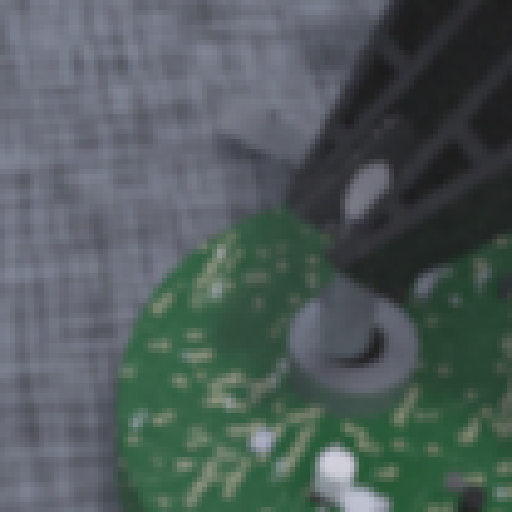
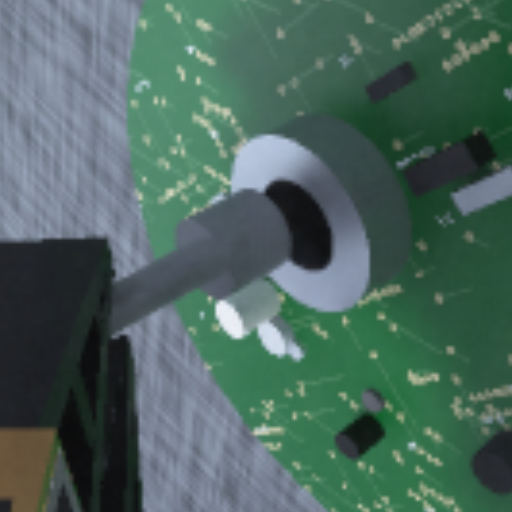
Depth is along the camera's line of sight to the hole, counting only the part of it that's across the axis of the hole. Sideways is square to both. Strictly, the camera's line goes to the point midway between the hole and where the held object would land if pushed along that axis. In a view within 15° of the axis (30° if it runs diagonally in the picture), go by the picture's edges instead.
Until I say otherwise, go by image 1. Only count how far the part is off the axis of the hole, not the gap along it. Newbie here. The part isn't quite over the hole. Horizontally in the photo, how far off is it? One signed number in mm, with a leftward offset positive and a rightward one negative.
+2.5 mm
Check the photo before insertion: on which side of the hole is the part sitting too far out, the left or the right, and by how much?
The left, 2.5 mm
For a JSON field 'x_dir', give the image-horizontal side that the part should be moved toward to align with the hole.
right
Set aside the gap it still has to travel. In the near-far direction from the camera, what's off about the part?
It's too near the camera.
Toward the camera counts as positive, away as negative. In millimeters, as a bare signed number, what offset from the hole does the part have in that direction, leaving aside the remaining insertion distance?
1.8
